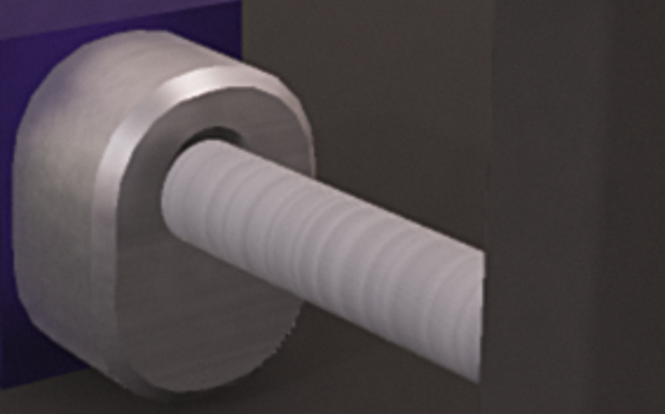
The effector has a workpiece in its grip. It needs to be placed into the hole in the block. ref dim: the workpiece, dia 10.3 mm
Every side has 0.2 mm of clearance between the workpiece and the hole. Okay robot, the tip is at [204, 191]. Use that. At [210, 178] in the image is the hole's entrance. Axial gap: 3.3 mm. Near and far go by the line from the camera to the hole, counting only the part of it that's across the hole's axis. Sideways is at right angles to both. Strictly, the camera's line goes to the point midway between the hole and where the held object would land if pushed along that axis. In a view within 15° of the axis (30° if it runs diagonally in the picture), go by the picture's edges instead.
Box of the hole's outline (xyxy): [165, 126, 253, 230]
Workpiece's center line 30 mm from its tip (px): [412, 286]
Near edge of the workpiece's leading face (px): [168, 173]
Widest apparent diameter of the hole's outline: 108 px
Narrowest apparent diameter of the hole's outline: 83 px
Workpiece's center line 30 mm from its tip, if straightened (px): [398, 289]
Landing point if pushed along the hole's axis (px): [185, 181]

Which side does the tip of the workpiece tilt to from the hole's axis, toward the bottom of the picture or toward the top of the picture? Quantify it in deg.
Down, 1.5 deg

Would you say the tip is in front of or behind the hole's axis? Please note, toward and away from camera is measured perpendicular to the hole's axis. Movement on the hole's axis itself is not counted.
In front

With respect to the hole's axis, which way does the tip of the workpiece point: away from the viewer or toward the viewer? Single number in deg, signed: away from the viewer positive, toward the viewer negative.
-2.6

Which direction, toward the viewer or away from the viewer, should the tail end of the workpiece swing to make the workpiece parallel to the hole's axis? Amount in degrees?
Toward, 2.6 deg
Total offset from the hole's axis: 3.0 mm
